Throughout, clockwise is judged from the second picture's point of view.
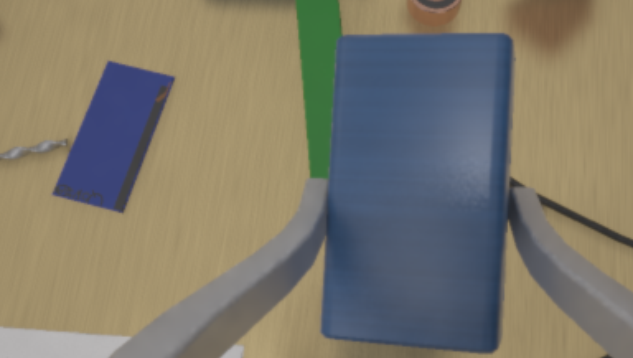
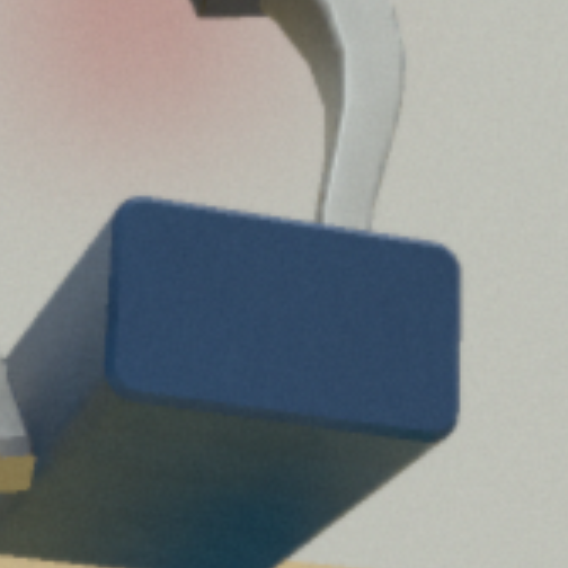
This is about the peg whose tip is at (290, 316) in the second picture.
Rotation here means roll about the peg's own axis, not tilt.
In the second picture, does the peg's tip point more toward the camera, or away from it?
toward
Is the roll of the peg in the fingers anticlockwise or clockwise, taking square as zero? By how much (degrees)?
clockwise, 13°
